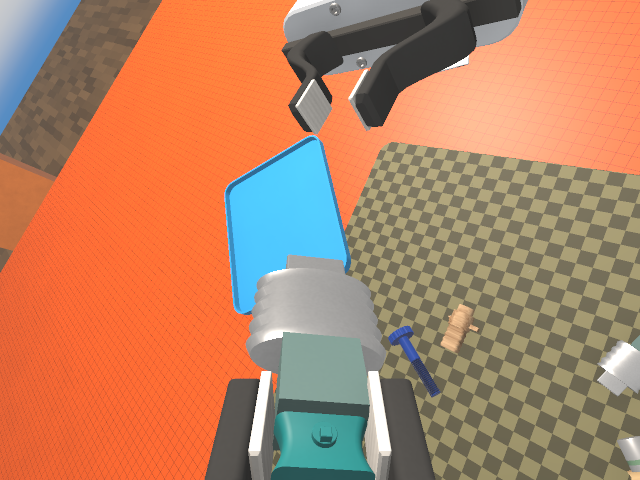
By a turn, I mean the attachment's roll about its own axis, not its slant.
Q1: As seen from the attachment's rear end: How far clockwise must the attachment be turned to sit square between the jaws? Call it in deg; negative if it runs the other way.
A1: -8.3
